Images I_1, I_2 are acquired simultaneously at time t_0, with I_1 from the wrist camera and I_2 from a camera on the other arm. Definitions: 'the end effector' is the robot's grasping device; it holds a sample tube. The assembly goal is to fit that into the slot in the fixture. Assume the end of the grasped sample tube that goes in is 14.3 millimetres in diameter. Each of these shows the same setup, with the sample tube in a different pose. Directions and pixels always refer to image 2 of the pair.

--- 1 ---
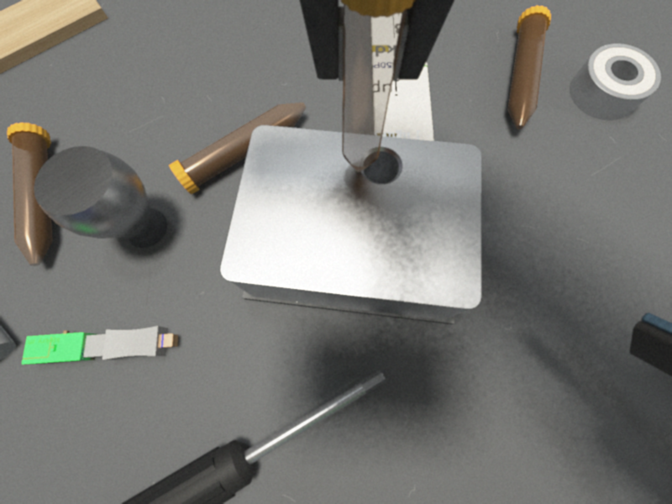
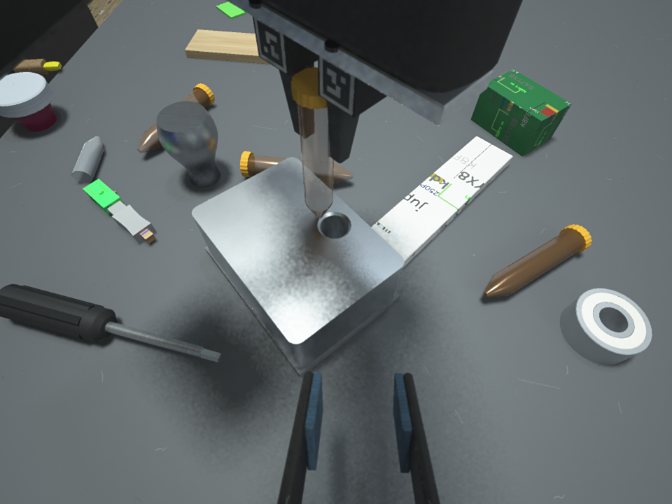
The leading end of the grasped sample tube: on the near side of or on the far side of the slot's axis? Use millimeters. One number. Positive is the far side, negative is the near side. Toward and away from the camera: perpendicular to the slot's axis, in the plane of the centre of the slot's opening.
5.4
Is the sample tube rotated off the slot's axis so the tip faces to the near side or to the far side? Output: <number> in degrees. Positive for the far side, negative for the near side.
1
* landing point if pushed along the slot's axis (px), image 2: (319, 217)
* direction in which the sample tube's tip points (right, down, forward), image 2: [-0.02, 0.54, 0.84]

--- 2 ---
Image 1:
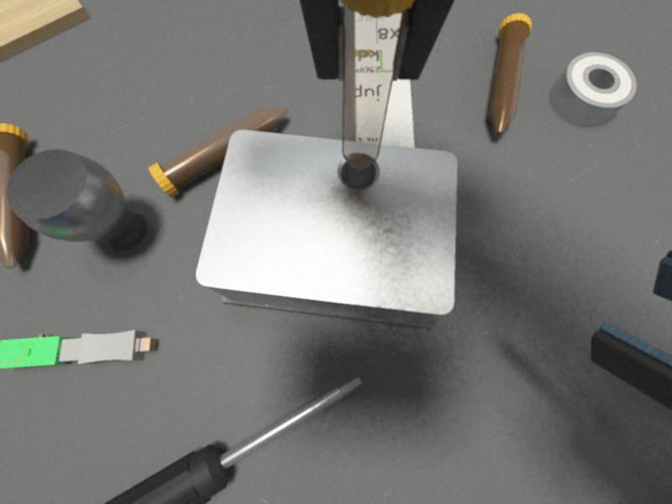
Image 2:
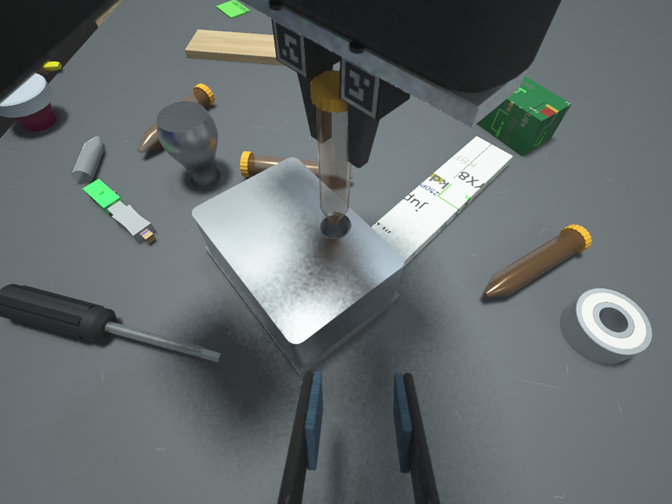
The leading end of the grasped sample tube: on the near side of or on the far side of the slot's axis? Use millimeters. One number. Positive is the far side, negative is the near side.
0.0
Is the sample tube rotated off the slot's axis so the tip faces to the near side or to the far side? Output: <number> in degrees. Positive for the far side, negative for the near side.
0
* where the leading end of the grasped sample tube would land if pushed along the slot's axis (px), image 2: (334, 225)
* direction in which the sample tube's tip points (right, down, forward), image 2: [-0.01, 0.55, 0.84]
